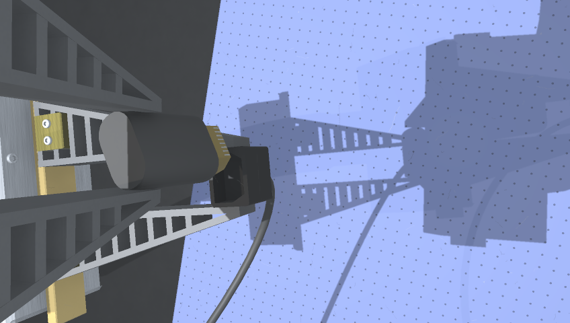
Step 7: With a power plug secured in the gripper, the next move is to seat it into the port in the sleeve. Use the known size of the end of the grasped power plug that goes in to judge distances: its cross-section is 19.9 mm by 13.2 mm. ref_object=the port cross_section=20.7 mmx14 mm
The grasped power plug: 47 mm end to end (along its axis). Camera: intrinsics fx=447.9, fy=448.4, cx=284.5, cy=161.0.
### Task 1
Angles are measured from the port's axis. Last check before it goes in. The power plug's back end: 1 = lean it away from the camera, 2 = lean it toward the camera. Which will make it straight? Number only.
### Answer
2
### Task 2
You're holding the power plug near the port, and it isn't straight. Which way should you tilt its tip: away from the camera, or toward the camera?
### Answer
away
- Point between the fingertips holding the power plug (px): [139, 150]
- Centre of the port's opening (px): [227, 177]
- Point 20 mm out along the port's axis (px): [201, 180]
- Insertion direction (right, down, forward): [0.36, -0.03, 0.93]
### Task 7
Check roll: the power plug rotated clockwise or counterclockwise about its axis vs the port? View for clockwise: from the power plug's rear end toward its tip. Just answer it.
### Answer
Counterclockwise
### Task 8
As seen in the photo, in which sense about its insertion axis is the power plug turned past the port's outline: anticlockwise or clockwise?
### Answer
anticlockwise
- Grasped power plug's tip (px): [213, 148]
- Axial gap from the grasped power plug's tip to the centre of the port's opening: 2 mm
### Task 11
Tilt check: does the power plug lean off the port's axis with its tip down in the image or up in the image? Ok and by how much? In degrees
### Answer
0°
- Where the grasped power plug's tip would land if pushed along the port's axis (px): [215, 148]
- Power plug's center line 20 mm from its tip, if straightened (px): [185, 148]
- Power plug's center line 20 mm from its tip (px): [179, 149]
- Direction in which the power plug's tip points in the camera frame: [0.48, -0.04, 0.88]
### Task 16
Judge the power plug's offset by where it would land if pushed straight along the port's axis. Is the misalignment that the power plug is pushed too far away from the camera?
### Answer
Yes
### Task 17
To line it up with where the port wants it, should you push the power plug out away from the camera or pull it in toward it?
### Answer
Pull in
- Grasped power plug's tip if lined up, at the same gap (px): [225, 177]
